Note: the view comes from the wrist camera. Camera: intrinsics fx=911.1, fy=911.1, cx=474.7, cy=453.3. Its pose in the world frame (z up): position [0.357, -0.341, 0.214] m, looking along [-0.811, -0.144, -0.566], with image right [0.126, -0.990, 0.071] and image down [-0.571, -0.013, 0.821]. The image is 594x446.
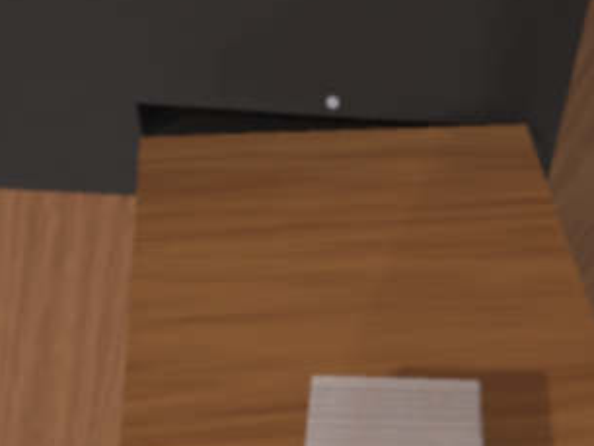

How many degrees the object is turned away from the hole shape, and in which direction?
2° counterclockwise
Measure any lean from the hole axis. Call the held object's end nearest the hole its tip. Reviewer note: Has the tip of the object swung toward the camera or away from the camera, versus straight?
The tip has swung 2° away from the camera.
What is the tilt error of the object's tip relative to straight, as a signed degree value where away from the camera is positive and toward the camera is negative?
+2°
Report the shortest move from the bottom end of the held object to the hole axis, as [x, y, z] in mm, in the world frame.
[-1.0, 1.5, 0.0]
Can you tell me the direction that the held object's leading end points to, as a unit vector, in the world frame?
[-0.04, 0.10, -0.99]
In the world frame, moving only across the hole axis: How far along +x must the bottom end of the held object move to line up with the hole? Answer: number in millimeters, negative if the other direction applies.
-1
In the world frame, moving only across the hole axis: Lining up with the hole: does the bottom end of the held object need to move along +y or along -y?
+y
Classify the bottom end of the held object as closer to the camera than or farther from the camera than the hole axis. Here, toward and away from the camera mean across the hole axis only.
closer
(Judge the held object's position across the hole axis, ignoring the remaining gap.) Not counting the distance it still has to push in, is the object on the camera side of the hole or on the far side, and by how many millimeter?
On the camera side, 1 mm.
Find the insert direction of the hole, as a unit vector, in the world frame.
[0.00, 0.00, -1.00]
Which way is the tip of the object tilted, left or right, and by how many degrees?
Left, 6 degrees
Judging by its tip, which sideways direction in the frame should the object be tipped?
Right
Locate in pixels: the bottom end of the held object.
(340, 147)
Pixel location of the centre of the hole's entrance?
(332, 133)
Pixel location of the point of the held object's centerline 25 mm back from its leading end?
(354, 241)
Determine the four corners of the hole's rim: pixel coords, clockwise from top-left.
(136, 103), (517, 128), (511, 161), (143, 138)
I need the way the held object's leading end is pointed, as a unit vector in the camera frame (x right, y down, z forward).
[-0.17, -0.80, 0.58]
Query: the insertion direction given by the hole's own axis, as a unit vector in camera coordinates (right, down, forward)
[-0.07, -0.82, 0.57]
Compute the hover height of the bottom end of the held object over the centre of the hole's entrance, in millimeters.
5
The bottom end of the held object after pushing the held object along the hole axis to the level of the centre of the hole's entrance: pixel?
(341, 129)
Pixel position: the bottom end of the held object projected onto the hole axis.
(332, 151)
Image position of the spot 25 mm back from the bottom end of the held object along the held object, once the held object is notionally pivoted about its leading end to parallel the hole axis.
(338, 245)
